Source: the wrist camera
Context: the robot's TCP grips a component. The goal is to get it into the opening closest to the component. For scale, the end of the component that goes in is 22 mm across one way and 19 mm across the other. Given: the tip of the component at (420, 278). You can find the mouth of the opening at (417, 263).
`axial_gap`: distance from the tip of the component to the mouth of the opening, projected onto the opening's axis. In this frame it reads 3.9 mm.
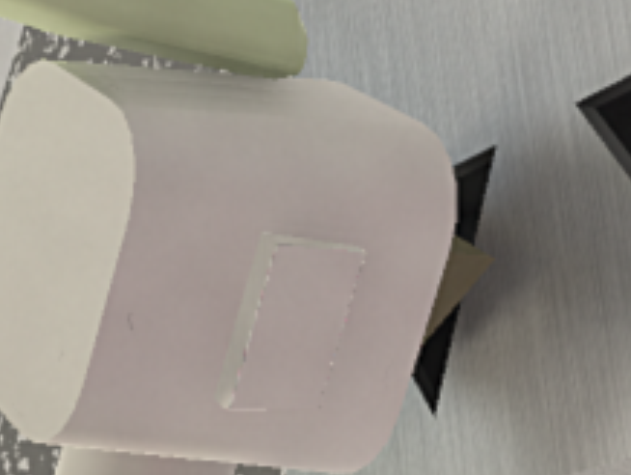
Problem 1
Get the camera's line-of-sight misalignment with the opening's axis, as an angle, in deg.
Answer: 54°
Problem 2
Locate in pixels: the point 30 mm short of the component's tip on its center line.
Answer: (123, 252)
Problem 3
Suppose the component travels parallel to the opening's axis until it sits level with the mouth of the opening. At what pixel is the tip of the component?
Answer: (450, 281)
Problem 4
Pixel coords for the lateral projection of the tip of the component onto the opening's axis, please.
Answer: (387, 260)
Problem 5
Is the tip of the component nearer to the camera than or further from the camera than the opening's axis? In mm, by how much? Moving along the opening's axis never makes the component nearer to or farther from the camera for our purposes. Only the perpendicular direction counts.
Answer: Nearer, 6.2 mm
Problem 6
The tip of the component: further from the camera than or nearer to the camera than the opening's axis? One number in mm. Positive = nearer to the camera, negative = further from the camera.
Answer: 6.2
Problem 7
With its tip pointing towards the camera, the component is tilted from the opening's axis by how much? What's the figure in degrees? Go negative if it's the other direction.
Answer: 0
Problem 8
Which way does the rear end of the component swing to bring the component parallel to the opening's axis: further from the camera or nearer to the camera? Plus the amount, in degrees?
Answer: 0°
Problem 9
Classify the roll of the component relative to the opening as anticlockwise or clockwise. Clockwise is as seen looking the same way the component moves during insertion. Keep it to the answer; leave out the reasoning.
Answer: Clockwise
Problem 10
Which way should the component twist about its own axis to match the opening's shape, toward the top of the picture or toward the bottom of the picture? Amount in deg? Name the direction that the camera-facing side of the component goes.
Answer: Up, 37°
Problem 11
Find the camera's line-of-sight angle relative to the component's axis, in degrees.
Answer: 54°
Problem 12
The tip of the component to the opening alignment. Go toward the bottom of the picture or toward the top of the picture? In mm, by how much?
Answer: Up, 1.6 mm
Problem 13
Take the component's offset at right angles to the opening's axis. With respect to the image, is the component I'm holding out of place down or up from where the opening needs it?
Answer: down
